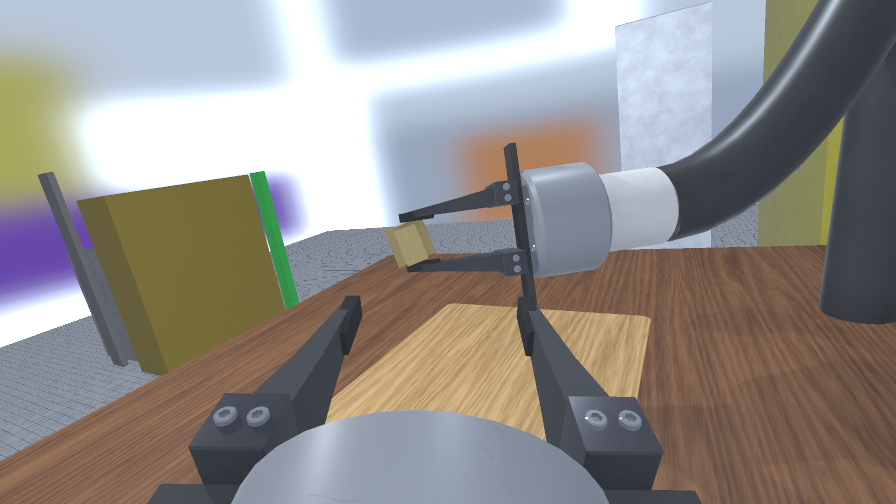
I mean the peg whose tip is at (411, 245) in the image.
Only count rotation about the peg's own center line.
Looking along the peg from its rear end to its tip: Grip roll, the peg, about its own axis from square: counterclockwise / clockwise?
Clockwise
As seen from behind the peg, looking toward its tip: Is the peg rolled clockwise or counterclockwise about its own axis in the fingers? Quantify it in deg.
14° clockwise
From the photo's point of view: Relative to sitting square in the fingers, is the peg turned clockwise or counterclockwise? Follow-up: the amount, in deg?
14° counterclockwise
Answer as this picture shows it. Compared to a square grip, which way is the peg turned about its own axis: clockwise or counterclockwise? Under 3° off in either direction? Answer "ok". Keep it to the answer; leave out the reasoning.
Counterclockwise
